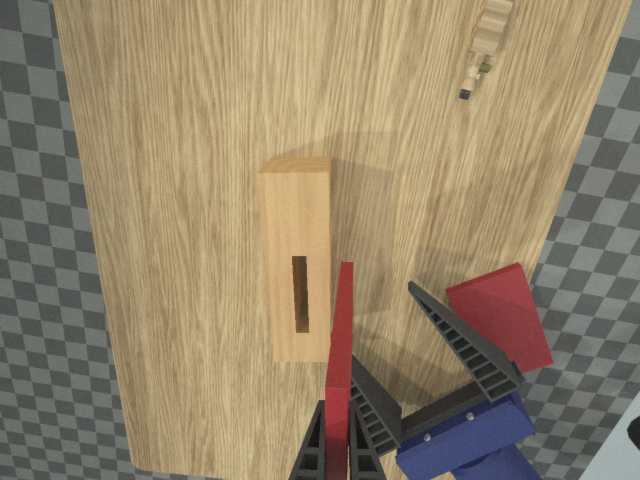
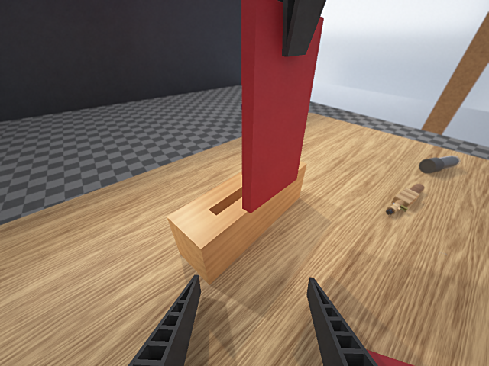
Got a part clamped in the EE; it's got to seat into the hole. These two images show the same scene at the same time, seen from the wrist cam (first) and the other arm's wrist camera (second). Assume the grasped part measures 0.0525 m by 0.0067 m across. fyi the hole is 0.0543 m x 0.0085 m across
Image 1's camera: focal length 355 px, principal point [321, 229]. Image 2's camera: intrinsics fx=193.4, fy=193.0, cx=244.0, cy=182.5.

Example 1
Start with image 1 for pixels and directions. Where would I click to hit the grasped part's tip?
[346, 305]

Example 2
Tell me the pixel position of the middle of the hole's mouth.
[300, 296]

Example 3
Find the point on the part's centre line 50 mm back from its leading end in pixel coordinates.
[342, 364]

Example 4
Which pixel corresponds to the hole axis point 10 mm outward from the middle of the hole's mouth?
[299, 306]

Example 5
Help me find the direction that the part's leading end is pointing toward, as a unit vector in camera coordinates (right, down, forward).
[0.10, -0.31, 0.95]

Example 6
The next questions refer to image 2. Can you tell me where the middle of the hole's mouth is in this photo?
[239, 193]

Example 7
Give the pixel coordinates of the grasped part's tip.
[272, 192]

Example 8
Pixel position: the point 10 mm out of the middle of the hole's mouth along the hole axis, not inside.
[238, 183]

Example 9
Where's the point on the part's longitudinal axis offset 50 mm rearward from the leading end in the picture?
[280, 115]

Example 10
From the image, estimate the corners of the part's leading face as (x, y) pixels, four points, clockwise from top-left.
[242, 208], [288, 176], [296, 179], [250, 213]

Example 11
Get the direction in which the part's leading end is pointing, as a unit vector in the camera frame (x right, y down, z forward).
[0.00, 0.85, 0.53]

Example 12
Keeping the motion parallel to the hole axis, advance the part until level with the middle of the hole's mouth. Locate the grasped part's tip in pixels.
[270, 207]

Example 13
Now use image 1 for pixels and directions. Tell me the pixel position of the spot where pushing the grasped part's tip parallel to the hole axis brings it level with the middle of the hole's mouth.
[346, 291]

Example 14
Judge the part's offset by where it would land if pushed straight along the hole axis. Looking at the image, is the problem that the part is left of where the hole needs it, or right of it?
It's right of it.

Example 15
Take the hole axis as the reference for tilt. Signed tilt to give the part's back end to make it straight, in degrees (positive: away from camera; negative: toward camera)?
+4.0°

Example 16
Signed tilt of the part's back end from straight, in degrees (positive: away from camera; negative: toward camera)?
-4.0°

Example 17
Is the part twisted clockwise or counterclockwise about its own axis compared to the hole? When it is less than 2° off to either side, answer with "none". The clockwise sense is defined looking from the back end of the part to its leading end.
none

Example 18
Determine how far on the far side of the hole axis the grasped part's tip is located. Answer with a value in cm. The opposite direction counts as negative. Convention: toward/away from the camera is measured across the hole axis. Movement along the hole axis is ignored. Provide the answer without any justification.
-0.6

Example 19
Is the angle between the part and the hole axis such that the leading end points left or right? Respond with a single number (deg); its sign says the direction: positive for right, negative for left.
3.7

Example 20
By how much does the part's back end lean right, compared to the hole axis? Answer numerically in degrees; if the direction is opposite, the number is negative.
-3.7
